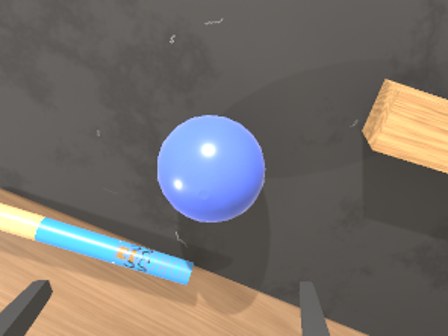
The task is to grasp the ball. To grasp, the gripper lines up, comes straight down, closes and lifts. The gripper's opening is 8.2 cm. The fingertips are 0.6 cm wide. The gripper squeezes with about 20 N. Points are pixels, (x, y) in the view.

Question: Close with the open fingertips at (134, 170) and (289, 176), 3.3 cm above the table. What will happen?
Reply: It's held firmly, and lifts cleanly.
